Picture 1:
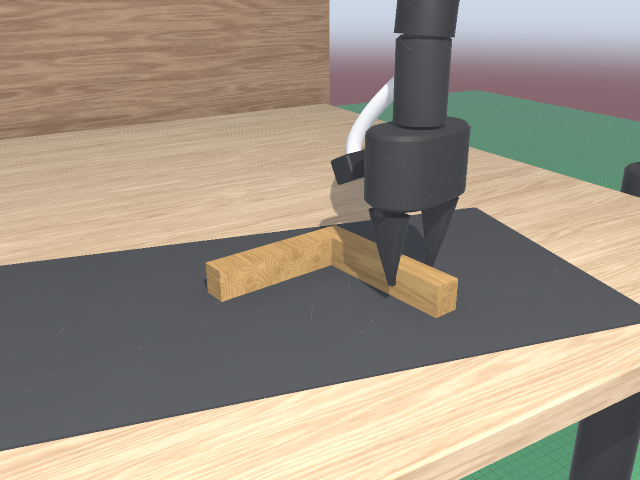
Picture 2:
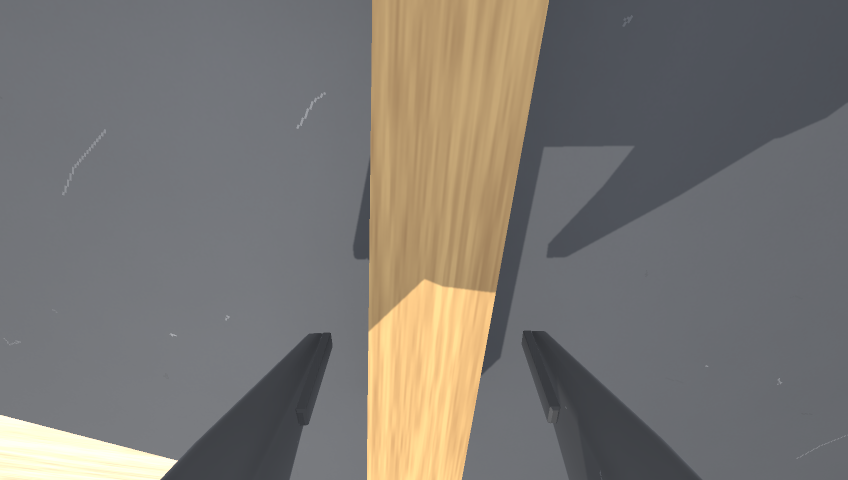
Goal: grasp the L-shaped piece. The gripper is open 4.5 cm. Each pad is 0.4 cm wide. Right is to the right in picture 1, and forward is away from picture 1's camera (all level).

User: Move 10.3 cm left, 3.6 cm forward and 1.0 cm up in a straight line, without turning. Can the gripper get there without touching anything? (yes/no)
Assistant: no
